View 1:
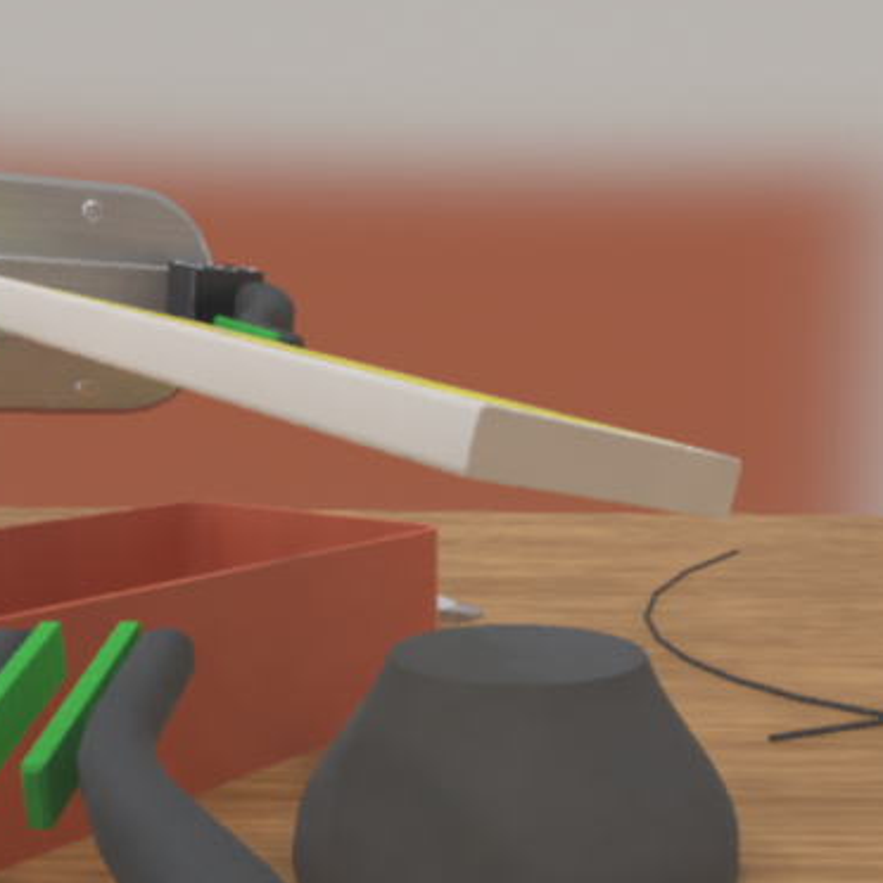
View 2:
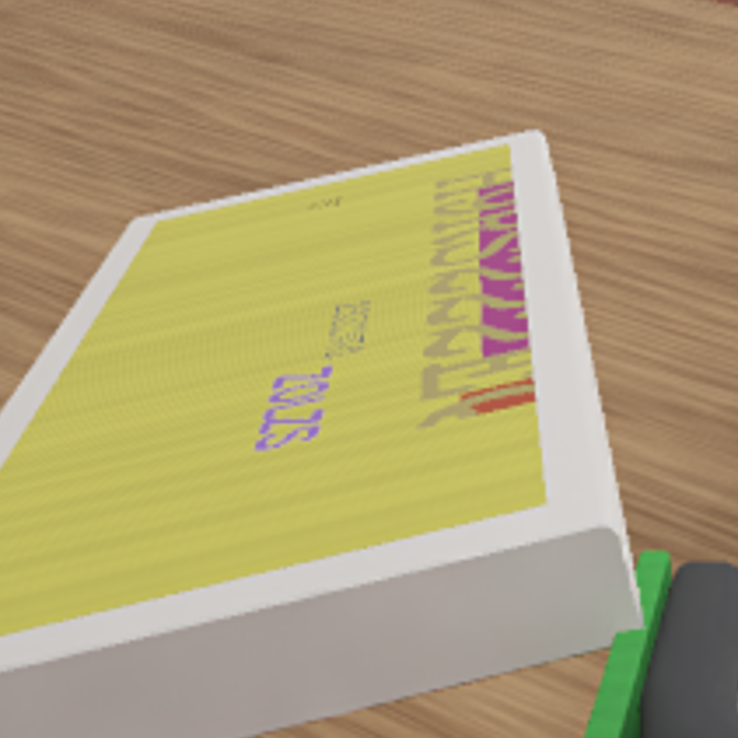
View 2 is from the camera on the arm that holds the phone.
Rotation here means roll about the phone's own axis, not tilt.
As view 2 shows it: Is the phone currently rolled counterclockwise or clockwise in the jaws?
Counterclockwise

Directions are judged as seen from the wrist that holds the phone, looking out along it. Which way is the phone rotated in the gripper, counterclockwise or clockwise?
Counterclockwise

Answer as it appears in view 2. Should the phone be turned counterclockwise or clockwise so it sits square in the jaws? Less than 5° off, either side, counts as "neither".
Clockwise
